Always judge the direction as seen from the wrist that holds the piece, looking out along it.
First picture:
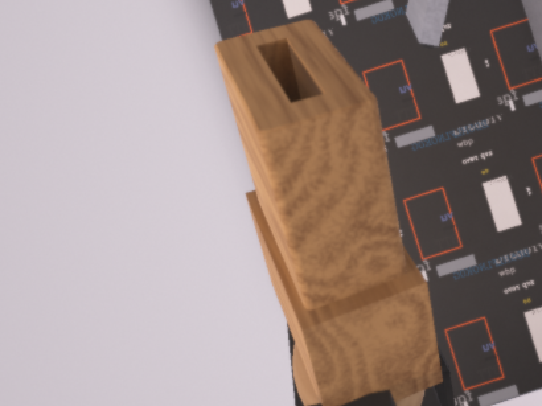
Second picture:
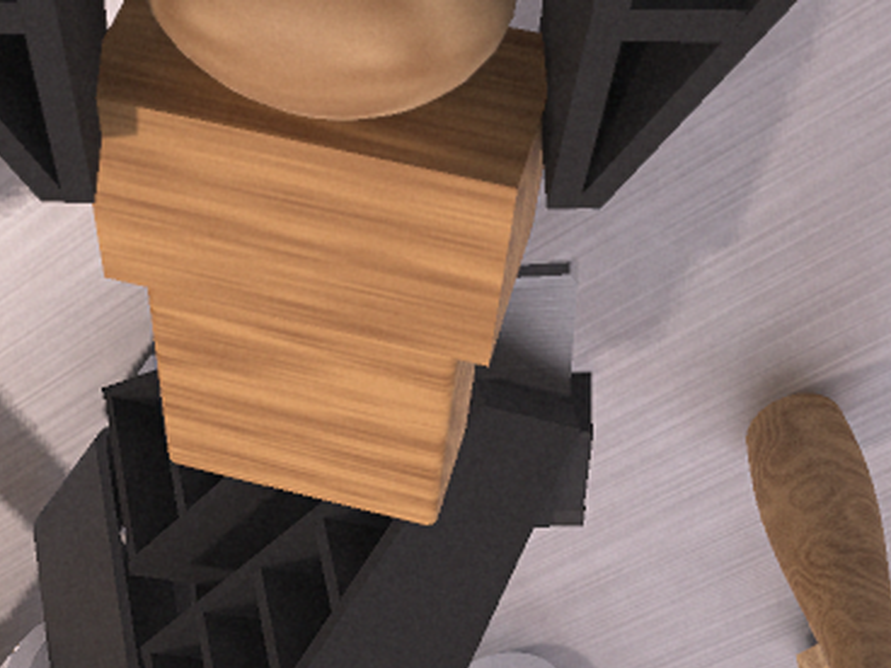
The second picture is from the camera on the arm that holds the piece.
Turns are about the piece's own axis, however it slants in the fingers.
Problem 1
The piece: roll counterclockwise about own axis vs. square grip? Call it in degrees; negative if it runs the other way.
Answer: -16
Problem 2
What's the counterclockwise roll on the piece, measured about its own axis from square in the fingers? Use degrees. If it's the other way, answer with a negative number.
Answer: -16
